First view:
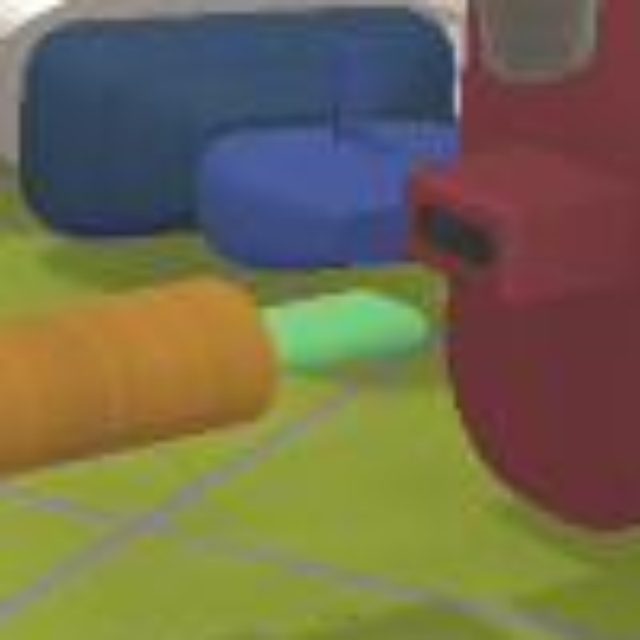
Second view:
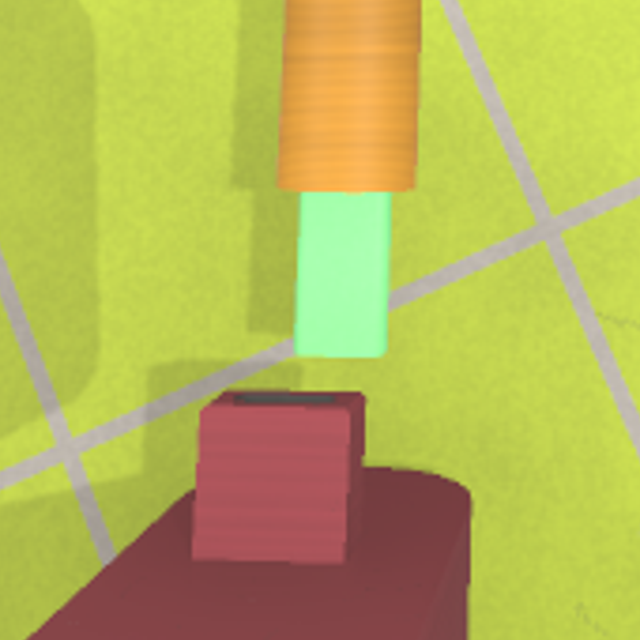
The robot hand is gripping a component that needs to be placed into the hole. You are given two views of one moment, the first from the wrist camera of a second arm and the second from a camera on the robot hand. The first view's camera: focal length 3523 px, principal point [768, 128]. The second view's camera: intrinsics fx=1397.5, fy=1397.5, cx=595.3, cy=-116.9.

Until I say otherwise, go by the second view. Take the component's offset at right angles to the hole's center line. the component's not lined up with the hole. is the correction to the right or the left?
to the left
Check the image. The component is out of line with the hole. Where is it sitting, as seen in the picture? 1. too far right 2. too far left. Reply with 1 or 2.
1
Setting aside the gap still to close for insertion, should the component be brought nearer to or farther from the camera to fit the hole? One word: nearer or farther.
nearer
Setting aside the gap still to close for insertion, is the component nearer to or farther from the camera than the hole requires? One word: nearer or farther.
farther
